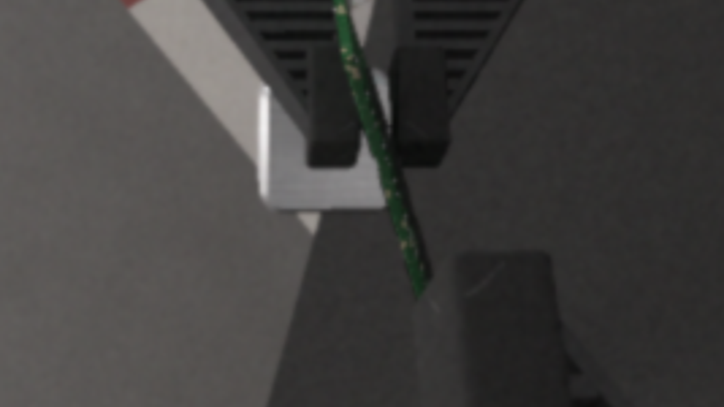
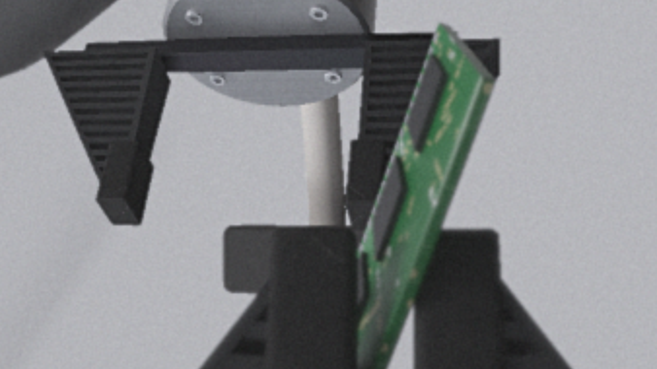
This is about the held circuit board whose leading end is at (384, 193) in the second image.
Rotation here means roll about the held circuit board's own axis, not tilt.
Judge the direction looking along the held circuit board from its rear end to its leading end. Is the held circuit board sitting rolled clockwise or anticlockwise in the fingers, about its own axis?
clockwise
